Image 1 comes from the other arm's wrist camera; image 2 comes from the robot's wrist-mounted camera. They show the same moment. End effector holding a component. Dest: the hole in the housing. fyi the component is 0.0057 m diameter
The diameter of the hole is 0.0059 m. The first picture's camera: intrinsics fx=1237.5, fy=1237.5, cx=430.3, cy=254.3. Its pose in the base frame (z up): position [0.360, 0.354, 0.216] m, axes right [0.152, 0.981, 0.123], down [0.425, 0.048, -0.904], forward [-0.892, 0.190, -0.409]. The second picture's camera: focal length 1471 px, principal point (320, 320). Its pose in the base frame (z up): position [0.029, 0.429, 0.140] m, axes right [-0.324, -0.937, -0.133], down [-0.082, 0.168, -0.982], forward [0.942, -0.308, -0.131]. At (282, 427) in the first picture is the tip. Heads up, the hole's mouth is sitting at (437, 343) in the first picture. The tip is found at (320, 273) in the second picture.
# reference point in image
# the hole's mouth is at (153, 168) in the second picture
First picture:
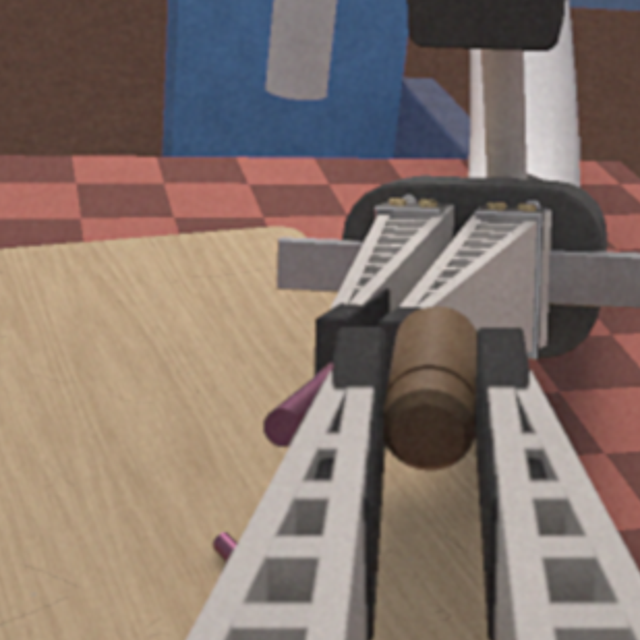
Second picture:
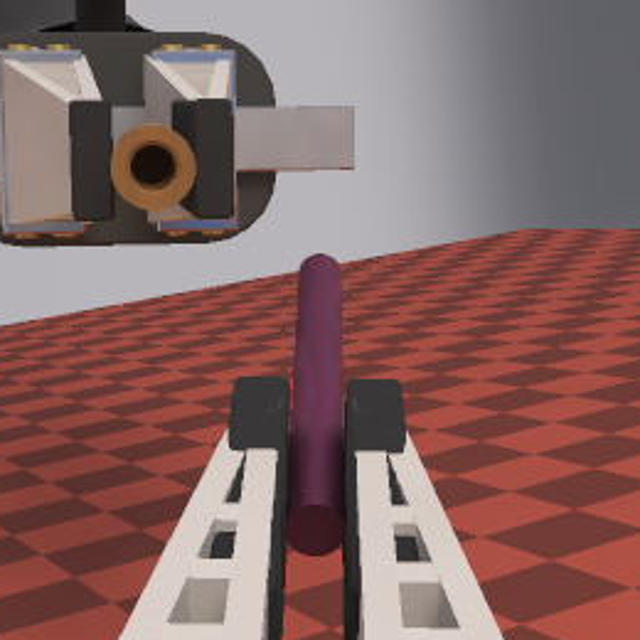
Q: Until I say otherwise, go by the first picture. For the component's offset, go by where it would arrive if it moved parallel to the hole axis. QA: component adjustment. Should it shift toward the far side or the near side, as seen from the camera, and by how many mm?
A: Near side, 18.5 mm

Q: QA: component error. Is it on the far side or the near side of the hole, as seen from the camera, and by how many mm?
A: Far side, 18.5 mm

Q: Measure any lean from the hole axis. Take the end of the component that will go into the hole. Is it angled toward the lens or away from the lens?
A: Toward the lens

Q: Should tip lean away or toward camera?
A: away

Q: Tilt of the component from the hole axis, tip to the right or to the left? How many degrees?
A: Left, 10°

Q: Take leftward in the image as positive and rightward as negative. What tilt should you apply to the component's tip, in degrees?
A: -10°

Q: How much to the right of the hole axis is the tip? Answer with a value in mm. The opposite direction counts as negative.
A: -18.1

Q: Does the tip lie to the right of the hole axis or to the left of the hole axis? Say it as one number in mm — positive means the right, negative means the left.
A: -18.1

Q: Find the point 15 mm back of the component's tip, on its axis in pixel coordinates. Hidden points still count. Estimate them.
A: (311, 402)

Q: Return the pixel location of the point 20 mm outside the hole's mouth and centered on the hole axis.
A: (444, 283)

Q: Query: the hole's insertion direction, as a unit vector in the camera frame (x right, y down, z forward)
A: [-0.05, 0.38, -0.92]

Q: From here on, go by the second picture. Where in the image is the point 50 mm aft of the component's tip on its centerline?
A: (316, 455)

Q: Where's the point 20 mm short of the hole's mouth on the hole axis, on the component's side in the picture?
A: (155, 175)

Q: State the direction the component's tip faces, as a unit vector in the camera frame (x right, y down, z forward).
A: [0.01, -0.40, 0.92]

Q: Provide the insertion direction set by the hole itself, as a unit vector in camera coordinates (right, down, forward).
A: [-0.12, -0.14, 0.98]

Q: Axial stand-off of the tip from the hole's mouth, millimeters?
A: 0.9 mm

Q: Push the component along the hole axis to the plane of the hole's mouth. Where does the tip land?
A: (319, 272)

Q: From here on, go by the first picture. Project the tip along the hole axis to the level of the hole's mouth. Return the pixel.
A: (281, 431)

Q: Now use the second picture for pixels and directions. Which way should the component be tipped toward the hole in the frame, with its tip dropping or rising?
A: dropping

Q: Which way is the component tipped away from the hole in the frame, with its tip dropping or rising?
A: rising
